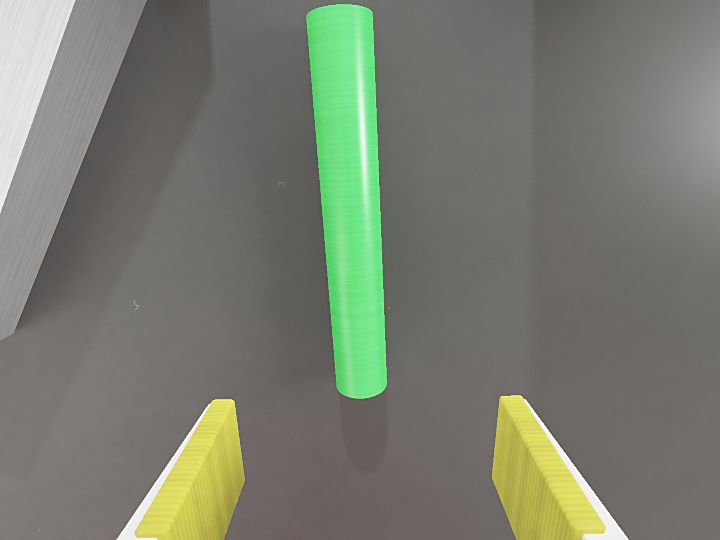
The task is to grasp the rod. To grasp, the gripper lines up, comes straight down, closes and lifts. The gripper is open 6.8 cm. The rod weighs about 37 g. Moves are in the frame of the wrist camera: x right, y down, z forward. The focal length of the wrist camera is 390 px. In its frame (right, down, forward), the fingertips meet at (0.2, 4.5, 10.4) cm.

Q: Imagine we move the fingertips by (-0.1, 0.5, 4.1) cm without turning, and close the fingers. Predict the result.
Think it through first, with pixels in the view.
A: Open fingertips: (271, 407) and (455, 405)
Their height above the table: 2.4 cm
Way in: clear.
Between the pads: nothing. They close 0.3 cm short of it.
Answer: The fingers miss it, and close on air.

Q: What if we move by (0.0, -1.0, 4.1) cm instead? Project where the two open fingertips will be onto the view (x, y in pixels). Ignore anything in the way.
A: (273, 365) and (457, 363)
